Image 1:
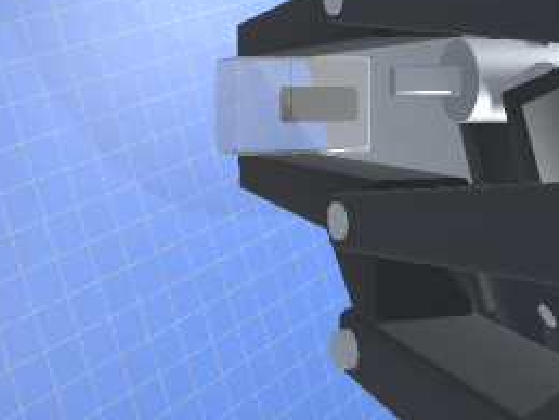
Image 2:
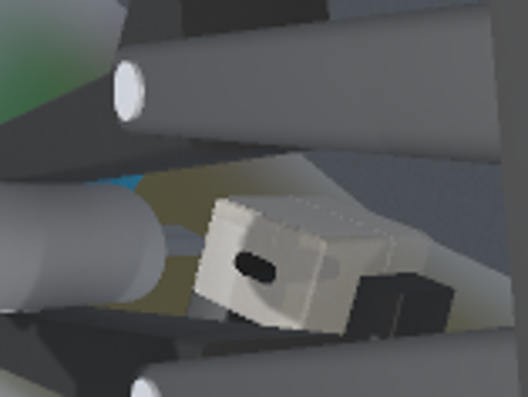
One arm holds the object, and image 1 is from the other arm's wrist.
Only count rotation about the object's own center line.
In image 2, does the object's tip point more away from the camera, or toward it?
Away

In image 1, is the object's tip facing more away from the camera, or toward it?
Toward

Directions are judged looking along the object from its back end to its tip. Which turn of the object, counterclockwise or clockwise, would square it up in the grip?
Counterclockwise
